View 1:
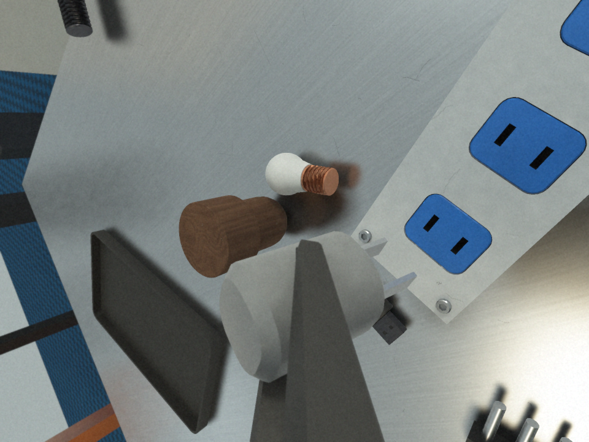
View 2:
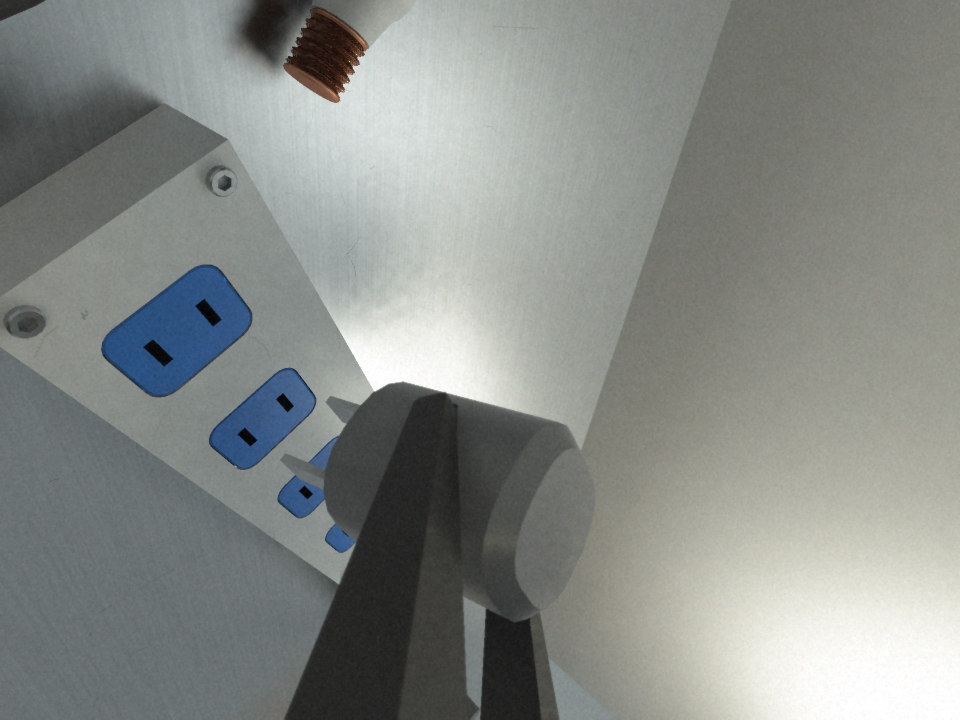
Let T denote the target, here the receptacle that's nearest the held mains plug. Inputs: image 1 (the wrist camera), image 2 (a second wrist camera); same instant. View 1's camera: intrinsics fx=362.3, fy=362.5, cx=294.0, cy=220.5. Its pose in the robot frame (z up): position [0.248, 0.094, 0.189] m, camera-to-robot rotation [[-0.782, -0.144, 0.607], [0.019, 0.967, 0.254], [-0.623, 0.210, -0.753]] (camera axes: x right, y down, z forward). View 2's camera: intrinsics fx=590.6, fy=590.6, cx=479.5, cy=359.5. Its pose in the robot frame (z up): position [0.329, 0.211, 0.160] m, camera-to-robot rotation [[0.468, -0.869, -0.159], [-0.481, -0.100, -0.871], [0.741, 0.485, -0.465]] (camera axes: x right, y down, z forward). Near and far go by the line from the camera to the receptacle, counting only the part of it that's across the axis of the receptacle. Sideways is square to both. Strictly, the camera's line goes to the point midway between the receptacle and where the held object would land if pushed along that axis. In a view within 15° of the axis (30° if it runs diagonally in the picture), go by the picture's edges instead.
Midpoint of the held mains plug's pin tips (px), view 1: (396, 262)
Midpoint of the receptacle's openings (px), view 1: (444, 234)
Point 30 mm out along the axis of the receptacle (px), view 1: (414, 257)
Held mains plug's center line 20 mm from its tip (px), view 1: (342, 284)
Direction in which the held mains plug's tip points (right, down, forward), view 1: [0.84, -0.23, 0.50]
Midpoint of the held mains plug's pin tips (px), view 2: (314, 436)
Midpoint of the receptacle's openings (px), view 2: (184, 332)
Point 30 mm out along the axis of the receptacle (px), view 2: (266, 407)
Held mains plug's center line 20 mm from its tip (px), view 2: (395, 467)
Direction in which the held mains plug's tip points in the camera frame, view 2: [-0.81, -0.17, 0.56]
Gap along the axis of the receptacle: 41 mm
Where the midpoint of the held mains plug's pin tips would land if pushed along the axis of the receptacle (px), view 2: (194, 329)
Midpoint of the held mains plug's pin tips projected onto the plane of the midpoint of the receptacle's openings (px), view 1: (442, 229)
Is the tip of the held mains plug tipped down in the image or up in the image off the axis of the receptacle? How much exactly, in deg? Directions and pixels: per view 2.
14 deg down
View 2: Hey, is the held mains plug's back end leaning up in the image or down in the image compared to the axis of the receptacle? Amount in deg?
14 deg up
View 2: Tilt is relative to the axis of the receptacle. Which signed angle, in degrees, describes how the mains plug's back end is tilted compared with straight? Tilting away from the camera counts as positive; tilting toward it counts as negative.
-13°
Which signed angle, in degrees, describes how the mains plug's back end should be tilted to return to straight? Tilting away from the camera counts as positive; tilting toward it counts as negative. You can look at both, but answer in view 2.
+13°
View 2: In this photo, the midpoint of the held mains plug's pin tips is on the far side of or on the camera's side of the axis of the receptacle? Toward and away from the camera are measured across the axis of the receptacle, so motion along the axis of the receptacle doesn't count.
Far side
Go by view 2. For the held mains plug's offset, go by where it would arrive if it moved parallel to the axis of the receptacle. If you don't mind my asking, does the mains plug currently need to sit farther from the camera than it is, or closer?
closer
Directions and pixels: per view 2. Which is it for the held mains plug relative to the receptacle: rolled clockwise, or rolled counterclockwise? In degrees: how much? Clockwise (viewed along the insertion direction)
1 deg clockwise
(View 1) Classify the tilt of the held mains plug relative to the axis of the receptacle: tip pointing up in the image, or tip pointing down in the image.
Up
